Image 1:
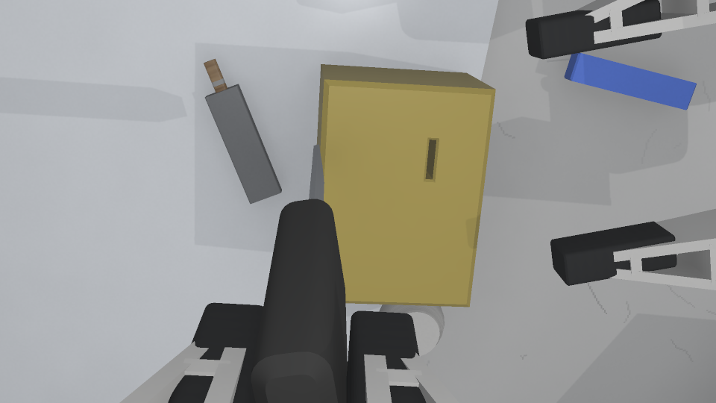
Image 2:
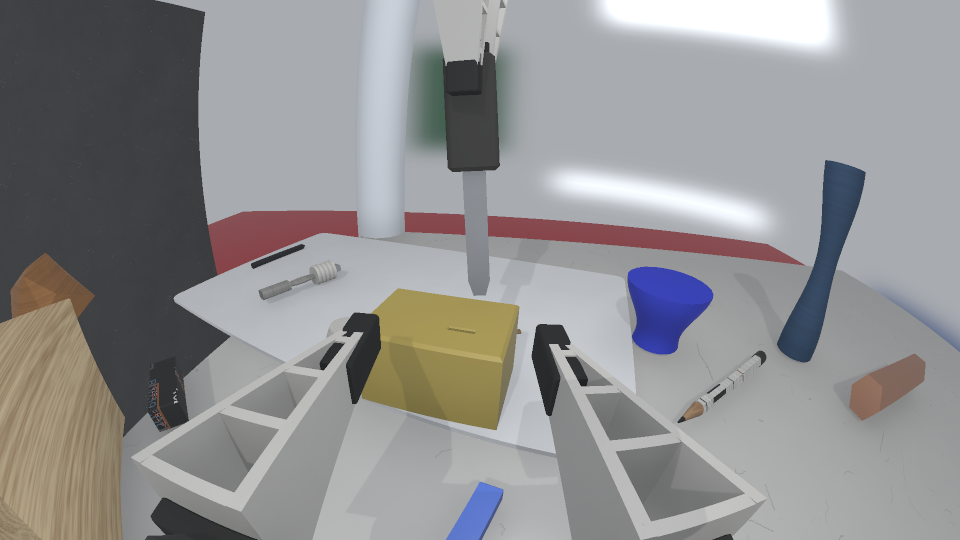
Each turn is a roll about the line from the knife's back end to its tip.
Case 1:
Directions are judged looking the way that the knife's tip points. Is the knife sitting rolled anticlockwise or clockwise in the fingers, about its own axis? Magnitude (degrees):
11.6° anticlockwise
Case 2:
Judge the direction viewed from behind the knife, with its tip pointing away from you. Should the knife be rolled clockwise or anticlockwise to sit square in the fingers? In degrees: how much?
11.6° clockwise
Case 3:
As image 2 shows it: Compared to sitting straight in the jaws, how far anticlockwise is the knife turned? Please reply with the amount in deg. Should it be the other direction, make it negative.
+11.6
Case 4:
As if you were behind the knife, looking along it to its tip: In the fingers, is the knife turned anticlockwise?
Yes
